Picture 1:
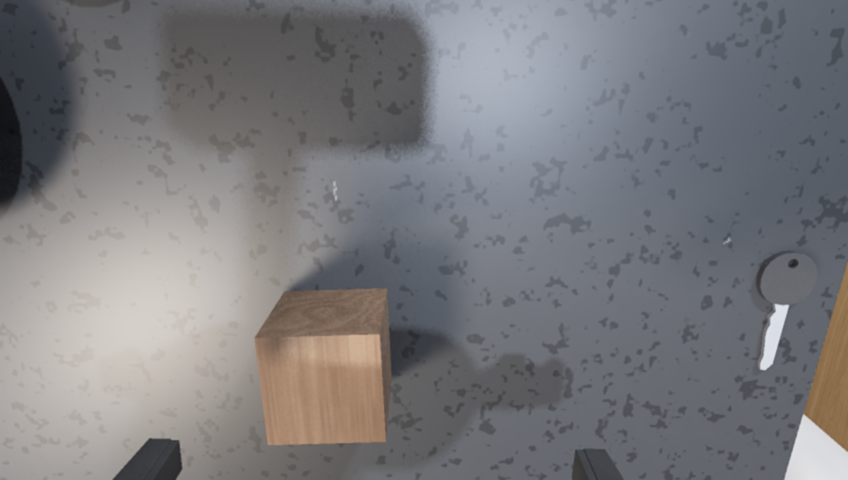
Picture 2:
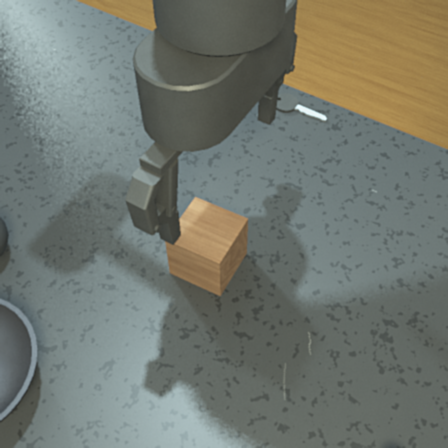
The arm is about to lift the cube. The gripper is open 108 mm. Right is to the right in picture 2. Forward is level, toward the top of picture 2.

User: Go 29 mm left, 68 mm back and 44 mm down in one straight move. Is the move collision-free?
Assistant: No.
